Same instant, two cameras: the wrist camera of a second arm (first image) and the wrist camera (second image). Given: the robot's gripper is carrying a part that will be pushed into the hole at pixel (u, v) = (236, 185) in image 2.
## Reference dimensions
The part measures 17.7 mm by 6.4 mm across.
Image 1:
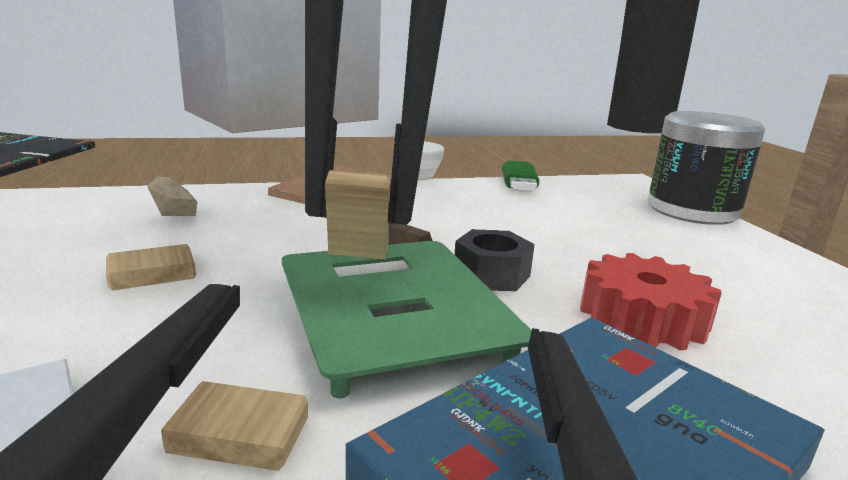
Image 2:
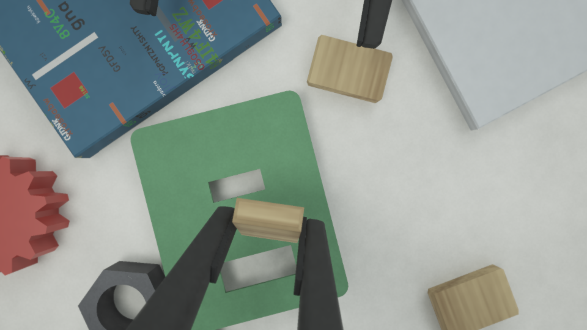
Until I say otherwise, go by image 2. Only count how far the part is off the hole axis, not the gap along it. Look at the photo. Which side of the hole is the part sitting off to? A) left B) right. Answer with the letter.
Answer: B

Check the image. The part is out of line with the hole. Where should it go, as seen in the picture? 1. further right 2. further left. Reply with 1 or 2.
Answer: 2

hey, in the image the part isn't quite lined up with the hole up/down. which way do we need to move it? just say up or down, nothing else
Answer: up

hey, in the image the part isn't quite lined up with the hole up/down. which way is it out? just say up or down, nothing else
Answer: down

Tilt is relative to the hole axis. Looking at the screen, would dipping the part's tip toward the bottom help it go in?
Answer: No

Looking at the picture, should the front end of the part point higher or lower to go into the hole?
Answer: higher

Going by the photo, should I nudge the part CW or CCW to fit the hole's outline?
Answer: Nudge it 23° CCW.

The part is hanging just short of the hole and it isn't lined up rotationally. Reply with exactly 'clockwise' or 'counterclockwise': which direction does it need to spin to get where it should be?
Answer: counterclockwise

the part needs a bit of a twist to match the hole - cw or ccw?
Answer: ccw
